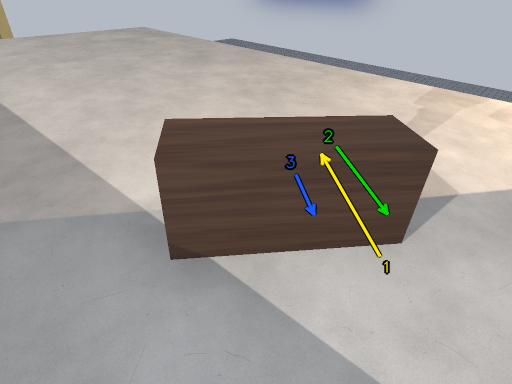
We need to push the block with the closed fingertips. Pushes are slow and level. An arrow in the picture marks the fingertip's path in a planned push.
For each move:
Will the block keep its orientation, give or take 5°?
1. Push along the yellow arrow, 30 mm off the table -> No
